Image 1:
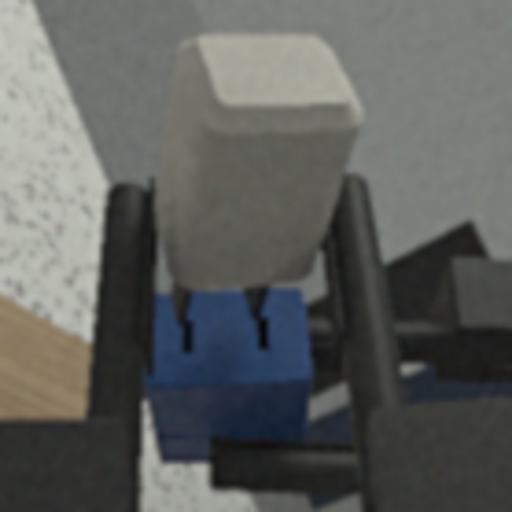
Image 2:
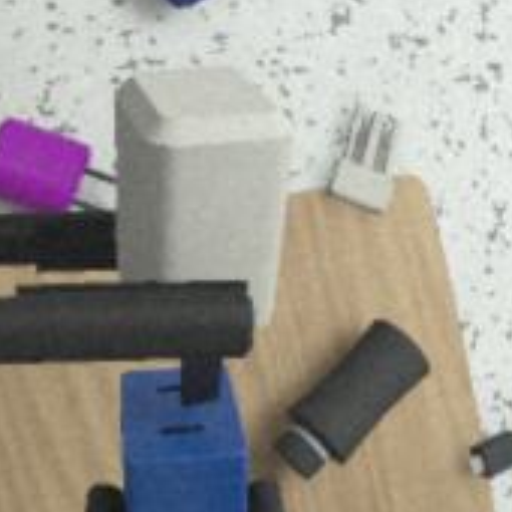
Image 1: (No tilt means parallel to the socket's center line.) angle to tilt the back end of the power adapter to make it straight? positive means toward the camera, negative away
+2.2°

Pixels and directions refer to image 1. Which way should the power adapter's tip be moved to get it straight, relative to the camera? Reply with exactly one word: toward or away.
away

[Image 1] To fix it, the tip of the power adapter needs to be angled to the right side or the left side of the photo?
It needs to be angled to the right side.

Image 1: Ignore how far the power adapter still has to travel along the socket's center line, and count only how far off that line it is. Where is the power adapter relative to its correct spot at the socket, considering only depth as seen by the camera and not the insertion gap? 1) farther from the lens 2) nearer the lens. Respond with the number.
1

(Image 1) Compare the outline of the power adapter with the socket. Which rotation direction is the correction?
Clockwise

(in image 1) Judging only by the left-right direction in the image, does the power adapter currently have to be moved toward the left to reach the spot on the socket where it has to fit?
No

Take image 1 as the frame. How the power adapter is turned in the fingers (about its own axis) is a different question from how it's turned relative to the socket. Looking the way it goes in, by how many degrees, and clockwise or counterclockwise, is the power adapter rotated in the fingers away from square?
It's rotated 12.2° counterclockwise away from square.

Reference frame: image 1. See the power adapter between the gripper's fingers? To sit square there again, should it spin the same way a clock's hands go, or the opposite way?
It should spin the same way as a clock's hands, by 12.2°.

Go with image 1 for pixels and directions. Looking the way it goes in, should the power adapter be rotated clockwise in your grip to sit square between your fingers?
Yes
